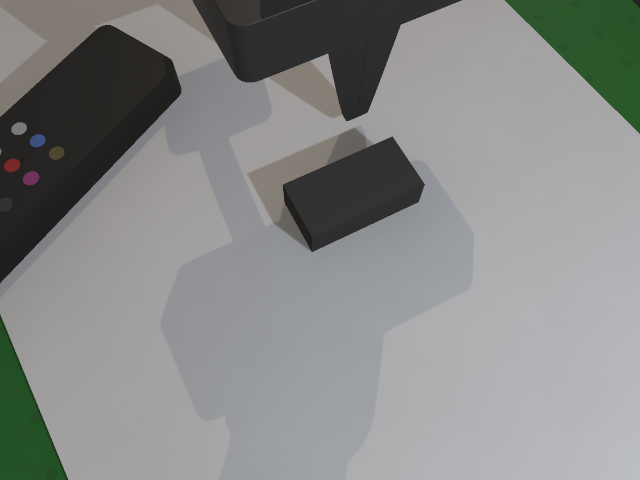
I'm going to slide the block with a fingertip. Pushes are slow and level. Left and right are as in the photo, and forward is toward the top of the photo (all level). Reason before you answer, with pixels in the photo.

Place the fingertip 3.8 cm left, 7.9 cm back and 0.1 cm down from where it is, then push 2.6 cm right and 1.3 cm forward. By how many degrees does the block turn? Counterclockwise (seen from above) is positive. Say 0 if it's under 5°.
Center of mass: (352, 193)
Path: (273, 261) to (331, 234)
Looking along the push, its line passes 1.3 cm right of the center of mass.
Pushing on the right turns it counterclockwise.
Answer: 12
